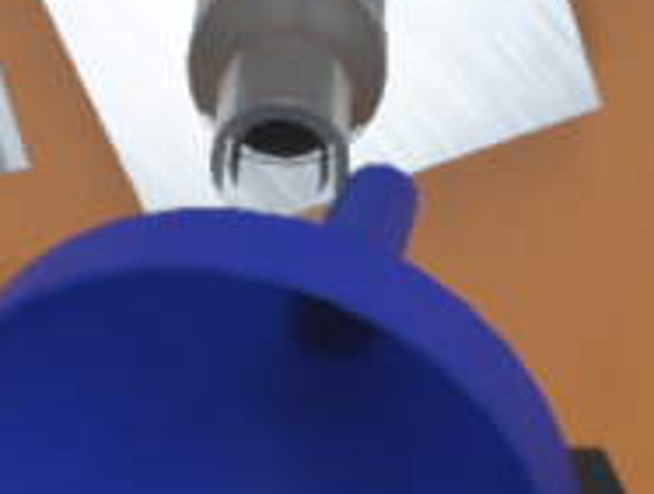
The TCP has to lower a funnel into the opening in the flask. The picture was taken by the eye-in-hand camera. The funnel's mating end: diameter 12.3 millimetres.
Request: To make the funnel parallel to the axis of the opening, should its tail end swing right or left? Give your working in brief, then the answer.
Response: Tip at x=379, y=198
50 mm back along its center line: x=291, y=406
If it were straight, that would be at x=388, y=416
The difference has a component of 97.1 px left
At about 9.84 px/mm, that's 97.1 / 9.84 = 9.9 mm
Its tail end leans asin(9.9 / 50) = 11° that way, so its tip points right
Answer: right

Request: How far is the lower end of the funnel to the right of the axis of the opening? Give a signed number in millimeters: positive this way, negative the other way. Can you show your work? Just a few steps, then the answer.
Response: Tip at x=379, y=198, opening at x=279, y=166
Gap along the axis ≈ 10.3 mm
Pushed straight in, it lands at x=378, y=163
Its miss has a component of 99.0 px right
Scale that way ≈ 7.66 px/mm
Offset = 99.0 / 7.66 = 12.9 mm
Answer: 12.9
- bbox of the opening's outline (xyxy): [229, 119, 330, 212]
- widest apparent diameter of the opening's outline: 101 px
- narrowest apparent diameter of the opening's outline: 93 px
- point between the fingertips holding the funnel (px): x=236, y=461
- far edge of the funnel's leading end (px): x=378, y=233
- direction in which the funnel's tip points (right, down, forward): [0.25, -0.55, 0.80]
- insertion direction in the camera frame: [0.05, -0.57, 0.82]
